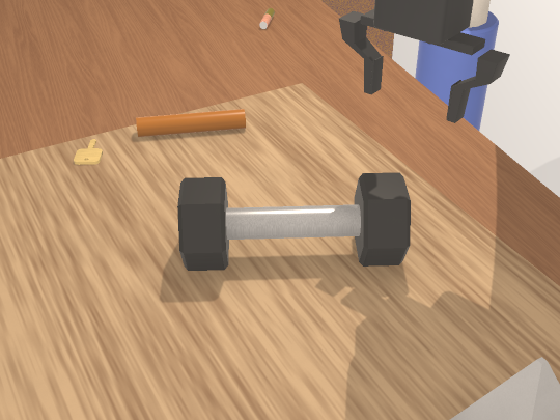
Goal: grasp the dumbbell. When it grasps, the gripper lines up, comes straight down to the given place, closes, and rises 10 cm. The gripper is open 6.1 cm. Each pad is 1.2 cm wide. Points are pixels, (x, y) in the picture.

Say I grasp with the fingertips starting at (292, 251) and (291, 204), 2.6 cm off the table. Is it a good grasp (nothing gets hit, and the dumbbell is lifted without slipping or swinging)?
Yes.
